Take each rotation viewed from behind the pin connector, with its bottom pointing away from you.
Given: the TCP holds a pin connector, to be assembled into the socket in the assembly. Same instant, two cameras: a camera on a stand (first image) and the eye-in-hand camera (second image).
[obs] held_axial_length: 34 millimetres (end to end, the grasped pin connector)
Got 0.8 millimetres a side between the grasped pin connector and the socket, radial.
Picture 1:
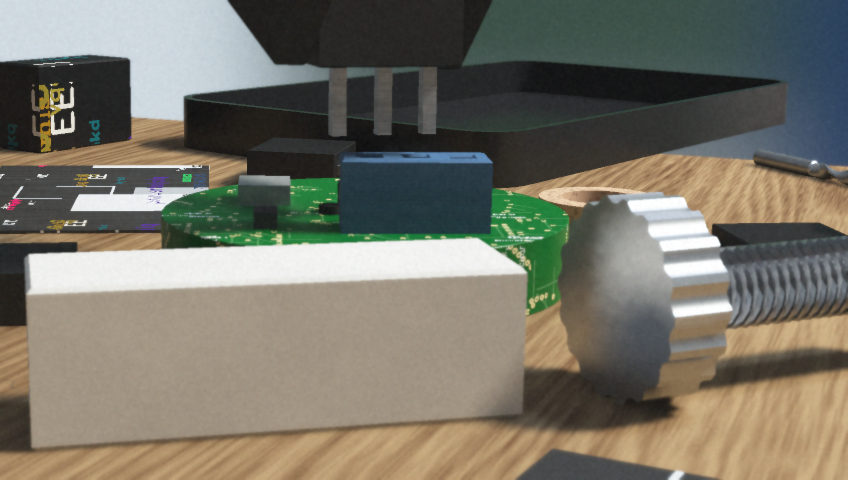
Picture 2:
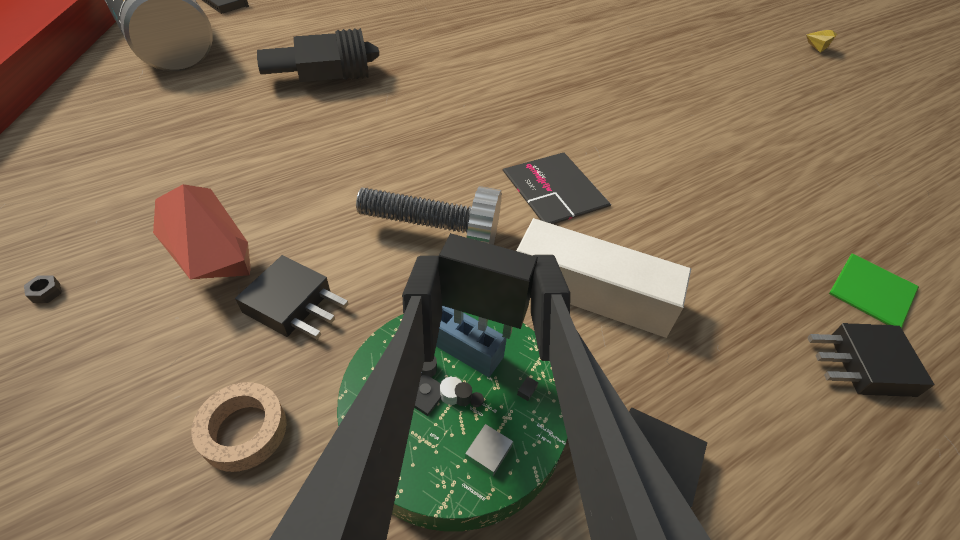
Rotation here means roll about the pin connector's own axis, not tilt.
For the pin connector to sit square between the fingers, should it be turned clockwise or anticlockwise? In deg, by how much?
anticlockwise, 18.4 degrees
